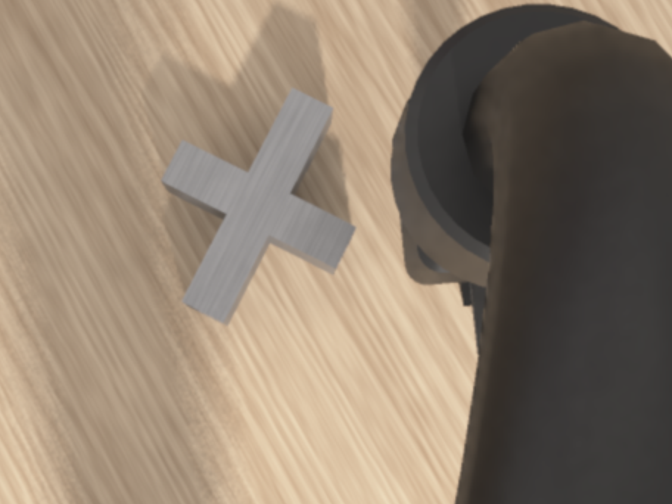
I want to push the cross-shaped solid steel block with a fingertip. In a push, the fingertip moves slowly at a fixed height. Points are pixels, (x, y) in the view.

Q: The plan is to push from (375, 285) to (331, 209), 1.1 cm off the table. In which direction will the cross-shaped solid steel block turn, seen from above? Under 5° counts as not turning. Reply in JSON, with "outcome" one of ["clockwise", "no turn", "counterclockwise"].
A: {"outcome": "counterclockwise"}
